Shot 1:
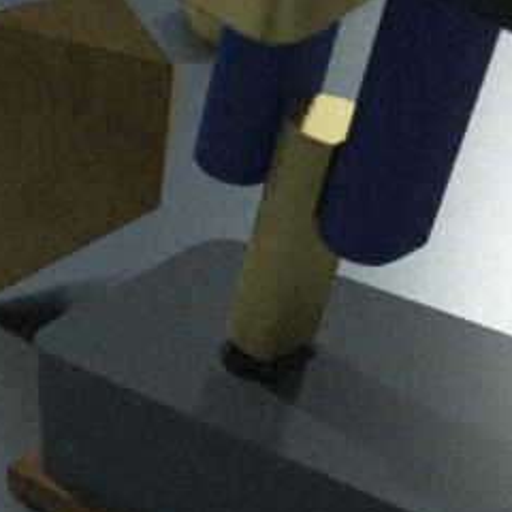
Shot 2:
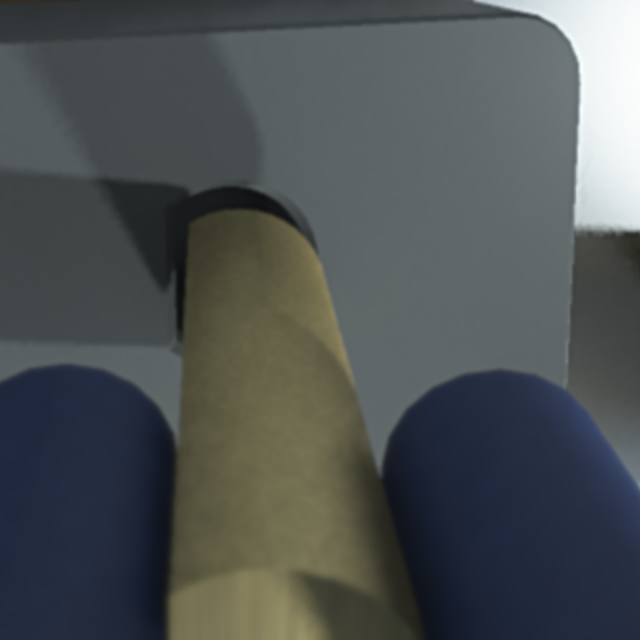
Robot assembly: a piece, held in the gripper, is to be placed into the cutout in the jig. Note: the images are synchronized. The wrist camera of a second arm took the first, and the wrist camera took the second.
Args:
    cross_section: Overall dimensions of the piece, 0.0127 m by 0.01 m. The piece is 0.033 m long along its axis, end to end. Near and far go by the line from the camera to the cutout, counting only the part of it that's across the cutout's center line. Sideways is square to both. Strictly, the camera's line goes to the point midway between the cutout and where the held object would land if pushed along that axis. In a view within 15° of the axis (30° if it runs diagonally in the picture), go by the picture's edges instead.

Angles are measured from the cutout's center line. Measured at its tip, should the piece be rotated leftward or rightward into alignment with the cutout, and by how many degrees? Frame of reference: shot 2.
Leftward, 12°
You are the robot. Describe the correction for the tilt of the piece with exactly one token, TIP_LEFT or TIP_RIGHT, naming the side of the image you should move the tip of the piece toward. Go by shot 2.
TIP_LEFT
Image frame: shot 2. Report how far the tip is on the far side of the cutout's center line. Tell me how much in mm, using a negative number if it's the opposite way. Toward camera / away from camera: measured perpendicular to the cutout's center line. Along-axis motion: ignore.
0
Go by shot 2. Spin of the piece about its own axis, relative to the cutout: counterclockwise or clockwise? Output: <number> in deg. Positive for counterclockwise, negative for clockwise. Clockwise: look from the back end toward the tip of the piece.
-2
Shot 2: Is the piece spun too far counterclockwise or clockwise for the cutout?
Clockwise
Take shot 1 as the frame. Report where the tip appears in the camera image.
(273, 335)
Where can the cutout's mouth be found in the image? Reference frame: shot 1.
(272, 356)
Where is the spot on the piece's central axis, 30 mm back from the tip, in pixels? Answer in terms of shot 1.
(329, 141)
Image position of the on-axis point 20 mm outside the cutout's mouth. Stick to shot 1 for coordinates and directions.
(276, 222)
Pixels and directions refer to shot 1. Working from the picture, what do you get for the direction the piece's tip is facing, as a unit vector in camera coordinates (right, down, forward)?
[-0.20, 0.80, 0.57]
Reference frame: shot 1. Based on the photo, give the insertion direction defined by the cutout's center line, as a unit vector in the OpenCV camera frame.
[0.00, 0.88, 0.48]
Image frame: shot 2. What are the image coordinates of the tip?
(237, 291)
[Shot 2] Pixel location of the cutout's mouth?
(227, 272)
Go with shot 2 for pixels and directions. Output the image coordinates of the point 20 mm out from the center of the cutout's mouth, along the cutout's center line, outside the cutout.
(315, 419)
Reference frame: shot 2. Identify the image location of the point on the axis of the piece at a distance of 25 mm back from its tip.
(255, 552)
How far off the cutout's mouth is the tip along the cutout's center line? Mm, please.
3 mm
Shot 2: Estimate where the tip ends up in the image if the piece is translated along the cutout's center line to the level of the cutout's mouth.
(227, 273)
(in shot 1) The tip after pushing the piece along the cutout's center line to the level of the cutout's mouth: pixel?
(272, 355)
